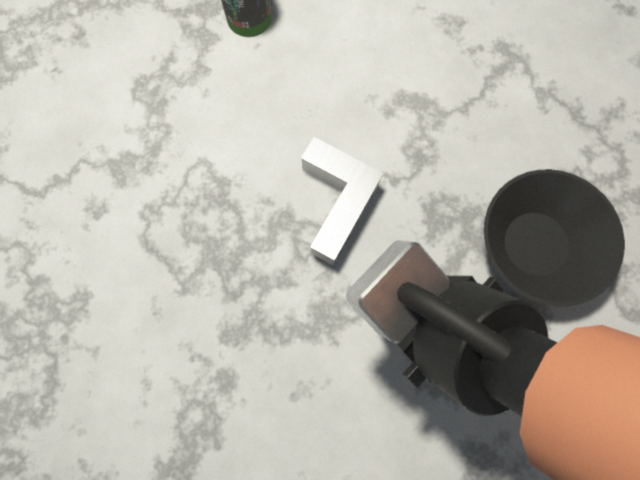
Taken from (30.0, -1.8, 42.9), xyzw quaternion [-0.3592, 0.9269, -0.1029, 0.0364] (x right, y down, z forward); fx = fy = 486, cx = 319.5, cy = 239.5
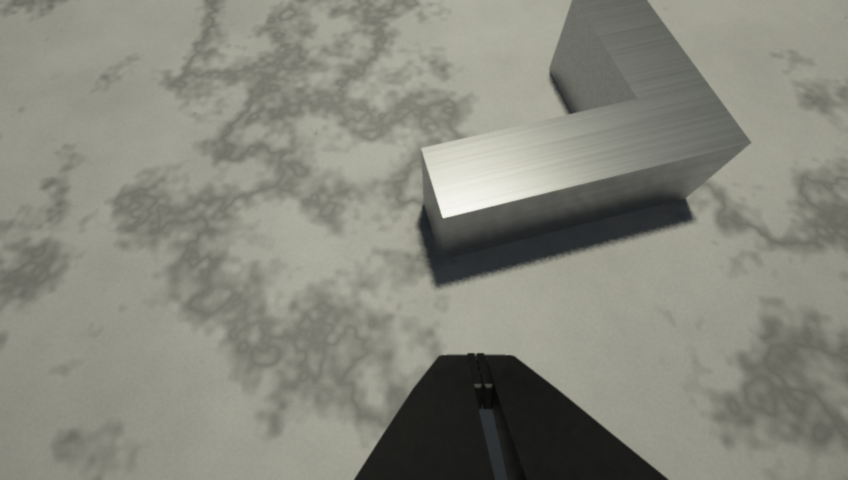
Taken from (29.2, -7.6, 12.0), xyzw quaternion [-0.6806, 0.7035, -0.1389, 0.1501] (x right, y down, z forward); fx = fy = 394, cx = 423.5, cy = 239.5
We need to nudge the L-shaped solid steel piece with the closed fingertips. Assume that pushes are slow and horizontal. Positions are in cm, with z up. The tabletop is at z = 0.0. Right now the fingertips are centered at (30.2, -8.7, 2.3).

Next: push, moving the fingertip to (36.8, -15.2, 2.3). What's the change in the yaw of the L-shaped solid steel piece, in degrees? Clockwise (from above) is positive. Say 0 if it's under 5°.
-9

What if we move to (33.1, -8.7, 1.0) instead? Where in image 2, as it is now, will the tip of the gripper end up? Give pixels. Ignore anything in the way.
(463, 267)

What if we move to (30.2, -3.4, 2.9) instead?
(243, 368)

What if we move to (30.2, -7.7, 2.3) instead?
(435, 364)
